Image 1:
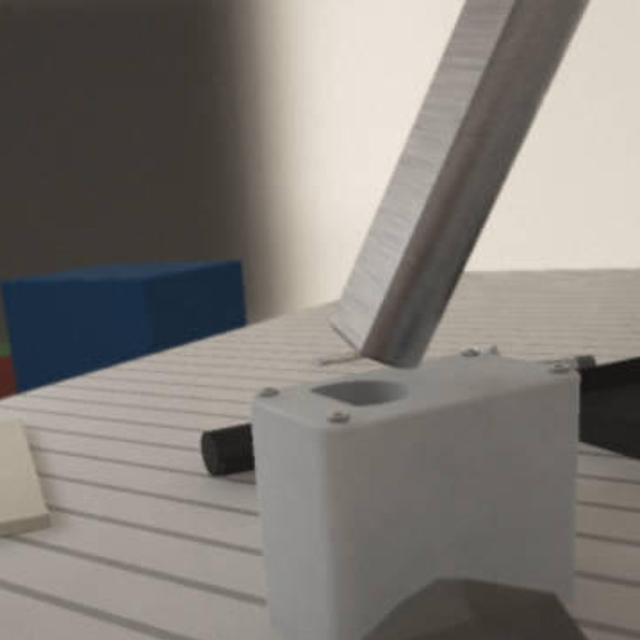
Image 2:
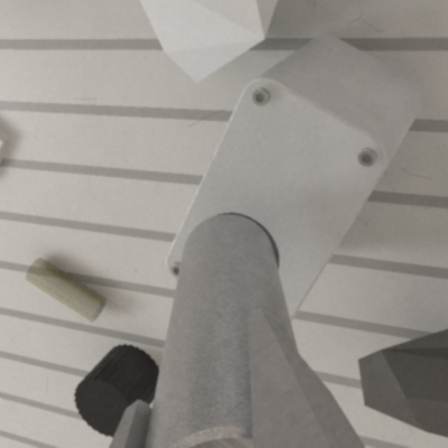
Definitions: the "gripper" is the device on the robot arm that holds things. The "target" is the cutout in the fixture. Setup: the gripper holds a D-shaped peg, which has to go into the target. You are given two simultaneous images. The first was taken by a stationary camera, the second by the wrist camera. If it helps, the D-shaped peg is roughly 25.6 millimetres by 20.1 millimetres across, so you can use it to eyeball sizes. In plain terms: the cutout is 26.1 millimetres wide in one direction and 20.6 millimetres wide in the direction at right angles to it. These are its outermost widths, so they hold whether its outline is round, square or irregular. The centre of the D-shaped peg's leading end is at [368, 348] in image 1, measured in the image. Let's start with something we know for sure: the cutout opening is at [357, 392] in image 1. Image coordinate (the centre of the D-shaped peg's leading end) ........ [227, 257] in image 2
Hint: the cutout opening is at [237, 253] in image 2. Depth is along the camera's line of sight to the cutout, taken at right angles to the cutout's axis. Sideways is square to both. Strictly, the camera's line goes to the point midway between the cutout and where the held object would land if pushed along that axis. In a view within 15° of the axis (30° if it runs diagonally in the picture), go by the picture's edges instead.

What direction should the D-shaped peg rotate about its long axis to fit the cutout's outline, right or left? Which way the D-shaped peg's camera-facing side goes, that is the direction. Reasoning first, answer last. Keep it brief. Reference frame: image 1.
Across its tip, its midline runs from [336, 338] to [399, 357]
Matched to the cutout, that would run from [339, 340] to [396, 355]
So it's rolled about 11° left
So: Right

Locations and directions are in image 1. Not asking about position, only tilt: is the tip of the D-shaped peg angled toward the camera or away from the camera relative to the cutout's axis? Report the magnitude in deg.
Away, 2°
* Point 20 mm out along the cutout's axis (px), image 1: [353, 310]
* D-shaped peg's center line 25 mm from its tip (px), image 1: [411, 250]
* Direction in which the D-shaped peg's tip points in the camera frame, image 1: [-0.35, 0.88, 0.33]
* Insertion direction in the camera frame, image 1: [0.08, 0.96, 0.27]
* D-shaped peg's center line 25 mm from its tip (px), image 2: [228, 287]
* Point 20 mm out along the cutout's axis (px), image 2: [210, 285]
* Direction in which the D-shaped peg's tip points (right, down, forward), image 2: [0.05, -0.16, 0.99]
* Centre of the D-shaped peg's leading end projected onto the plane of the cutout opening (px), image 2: [241, 242]
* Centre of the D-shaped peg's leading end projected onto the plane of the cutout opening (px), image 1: [370, 389]
